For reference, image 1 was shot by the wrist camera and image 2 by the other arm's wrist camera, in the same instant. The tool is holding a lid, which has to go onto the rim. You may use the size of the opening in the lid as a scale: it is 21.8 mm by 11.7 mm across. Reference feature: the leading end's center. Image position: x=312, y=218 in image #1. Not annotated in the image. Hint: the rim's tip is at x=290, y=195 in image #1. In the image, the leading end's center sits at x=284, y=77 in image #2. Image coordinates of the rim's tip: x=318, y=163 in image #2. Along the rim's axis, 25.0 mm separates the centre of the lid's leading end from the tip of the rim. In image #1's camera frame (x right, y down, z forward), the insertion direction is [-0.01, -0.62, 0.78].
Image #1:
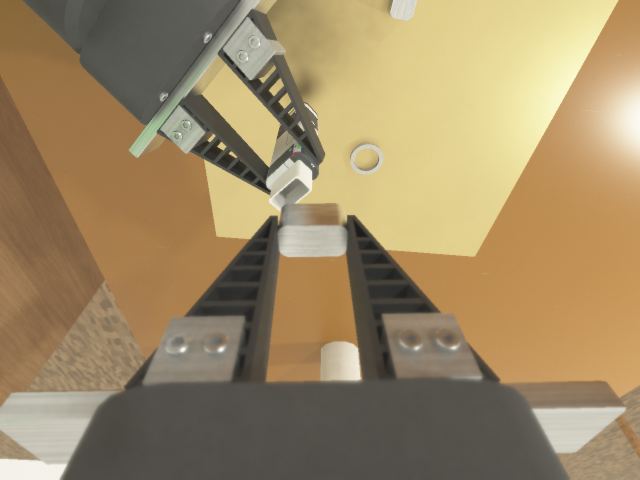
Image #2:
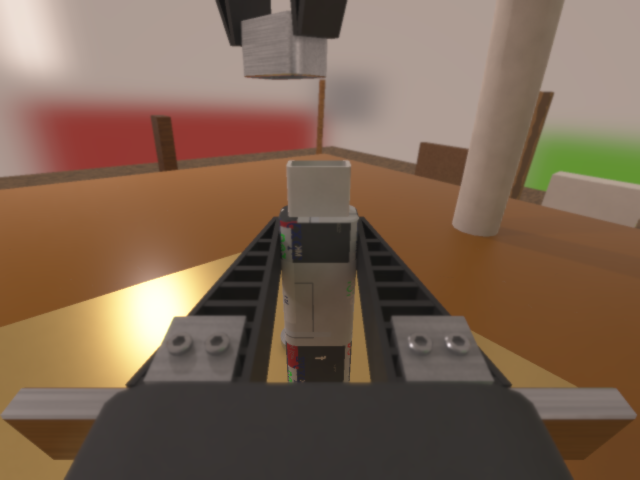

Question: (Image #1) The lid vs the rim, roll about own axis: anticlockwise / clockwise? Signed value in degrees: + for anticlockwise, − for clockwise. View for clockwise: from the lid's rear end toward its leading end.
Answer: -43
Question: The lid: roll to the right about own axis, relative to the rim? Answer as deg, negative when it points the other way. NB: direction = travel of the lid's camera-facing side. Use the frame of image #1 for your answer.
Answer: +43
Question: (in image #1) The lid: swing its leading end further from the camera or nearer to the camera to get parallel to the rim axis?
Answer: Further
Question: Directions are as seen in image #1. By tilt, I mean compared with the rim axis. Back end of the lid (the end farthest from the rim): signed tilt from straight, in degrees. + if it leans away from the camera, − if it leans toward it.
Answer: 2°
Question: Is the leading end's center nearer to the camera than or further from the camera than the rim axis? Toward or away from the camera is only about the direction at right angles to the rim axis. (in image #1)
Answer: Nearer
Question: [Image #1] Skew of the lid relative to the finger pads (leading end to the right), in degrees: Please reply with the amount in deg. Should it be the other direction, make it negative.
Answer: 0
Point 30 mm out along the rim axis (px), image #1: x=285, y=233
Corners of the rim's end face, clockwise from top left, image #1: x=267, y=201, x=297, y=174, x=313, y=189, x=283, y=214
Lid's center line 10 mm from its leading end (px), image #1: x=312, y=234
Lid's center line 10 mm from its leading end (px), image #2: x=283, y=39
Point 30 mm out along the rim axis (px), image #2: x=318, y=57
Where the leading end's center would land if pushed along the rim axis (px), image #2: x=287, y=160
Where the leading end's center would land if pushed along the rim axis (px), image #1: x=312, y=187
